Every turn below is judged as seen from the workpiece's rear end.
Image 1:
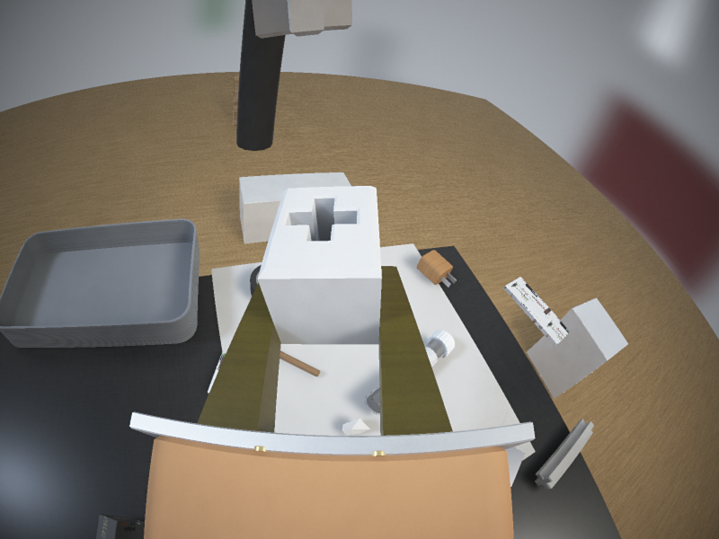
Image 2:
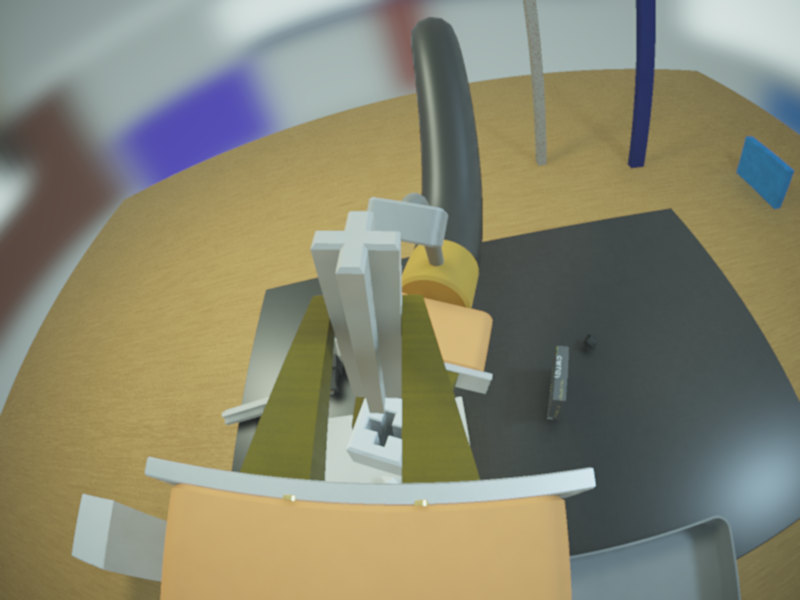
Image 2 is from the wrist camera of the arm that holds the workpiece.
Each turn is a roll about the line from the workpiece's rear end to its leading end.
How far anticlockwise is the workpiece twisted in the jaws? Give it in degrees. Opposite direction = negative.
-3
